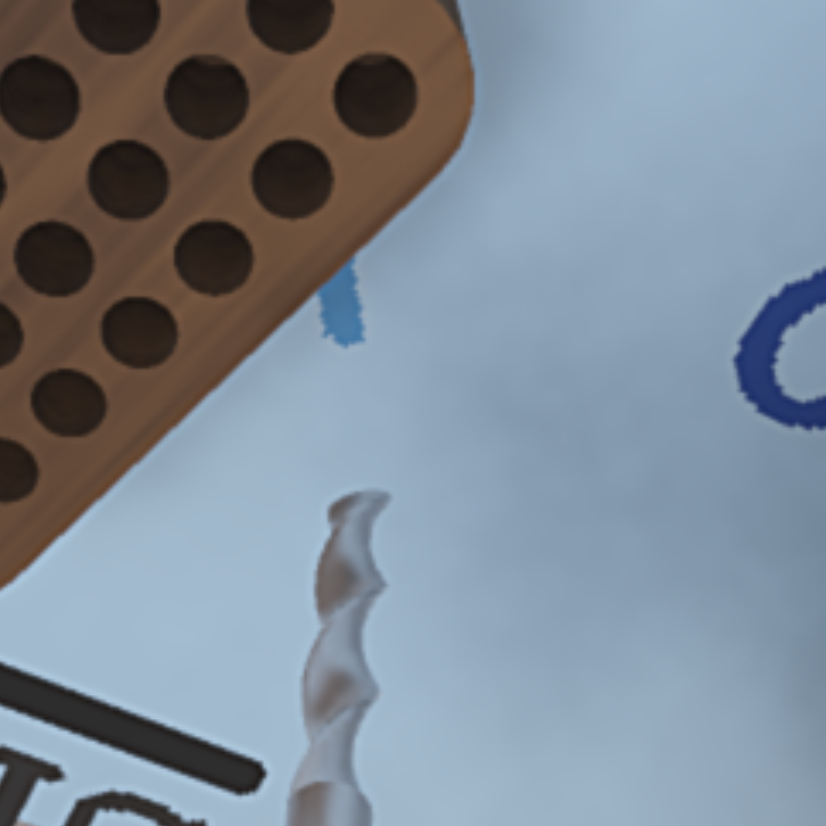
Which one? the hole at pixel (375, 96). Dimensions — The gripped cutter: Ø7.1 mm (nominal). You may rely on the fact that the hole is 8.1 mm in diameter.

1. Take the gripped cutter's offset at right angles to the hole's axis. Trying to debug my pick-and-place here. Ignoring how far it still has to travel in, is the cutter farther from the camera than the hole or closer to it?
Farther
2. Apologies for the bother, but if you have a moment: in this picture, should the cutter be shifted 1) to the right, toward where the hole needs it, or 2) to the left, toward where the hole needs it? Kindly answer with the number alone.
1
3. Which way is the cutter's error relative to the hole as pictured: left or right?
Left
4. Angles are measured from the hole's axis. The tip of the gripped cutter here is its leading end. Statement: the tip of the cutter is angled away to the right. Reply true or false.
true
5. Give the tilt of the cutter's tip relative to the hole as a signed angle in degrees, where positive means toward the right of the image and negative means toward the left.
+4°
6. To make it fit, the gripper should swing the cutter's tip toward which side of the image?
Left
